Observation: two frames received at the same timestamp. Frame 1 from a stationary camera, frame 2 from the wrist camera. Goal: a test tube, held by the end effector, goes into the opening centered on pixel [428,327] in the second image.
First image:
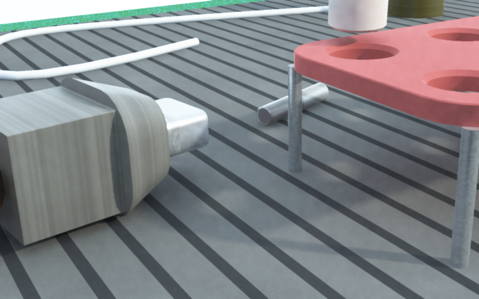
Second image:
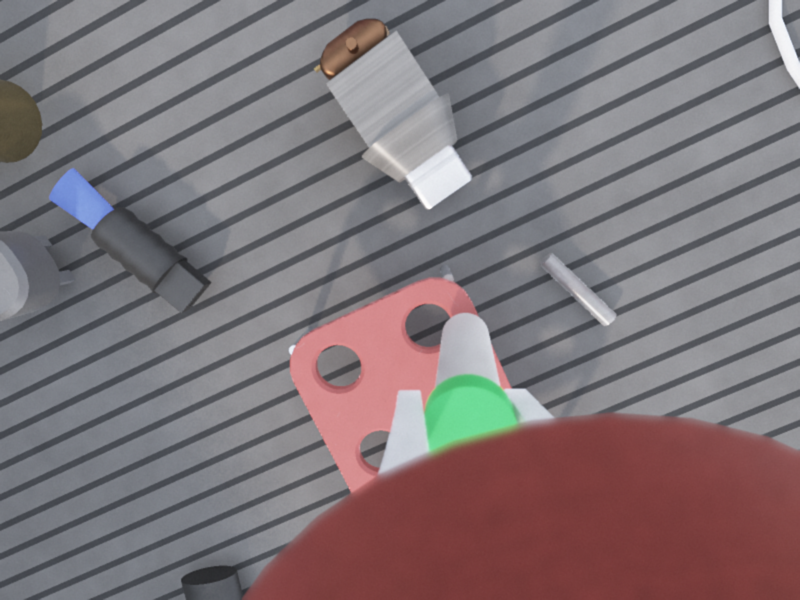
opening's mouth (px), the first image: (361, 51)
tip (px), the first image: (356, 25)
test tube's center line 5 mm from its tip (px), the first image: (357, 12)
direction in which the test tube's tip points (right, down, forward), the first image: [0.02, 0.91, 0.42]
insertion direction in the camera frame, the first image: [0.03, 0.94, 0.35]
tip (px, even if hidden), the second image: (465, 335)
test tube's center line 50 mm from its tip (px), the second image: (466, 369)
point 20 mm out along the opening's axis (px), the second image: (429, 338)
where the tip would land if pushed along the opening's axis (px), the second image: (464, 332)
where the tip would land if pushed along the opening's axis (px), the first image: (356, 40)
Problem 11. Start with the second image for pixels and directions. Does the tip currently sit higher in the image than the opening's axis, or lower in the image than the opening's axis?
lower
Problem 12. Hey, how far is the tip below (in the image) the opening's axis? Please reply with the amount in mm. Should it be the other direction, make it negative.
+2
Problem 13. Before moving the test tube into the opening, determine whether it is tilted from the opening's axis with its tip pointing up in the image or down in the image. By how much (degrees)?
0°
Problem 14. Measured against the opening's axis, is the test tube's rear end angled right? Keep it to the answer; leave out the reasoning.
no
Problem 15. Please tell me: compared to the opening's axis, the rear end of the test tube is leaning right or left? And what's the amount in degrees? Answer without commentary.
left, 4°
